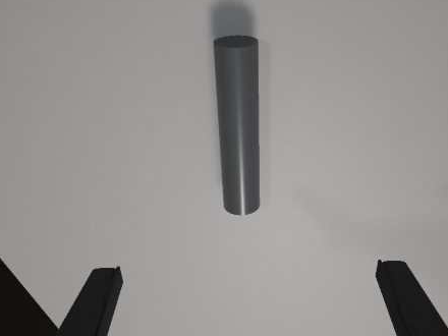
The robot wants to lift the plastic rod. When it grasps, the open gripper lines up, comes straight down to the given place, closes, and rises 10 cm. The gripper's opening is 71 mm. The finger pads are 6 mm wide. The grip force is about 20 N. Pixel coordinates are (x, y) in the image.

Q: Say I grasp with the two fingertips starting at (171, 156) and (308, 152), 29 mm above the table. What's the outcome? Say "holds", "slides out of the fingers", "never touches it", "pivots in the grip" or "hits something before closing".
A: never touches it
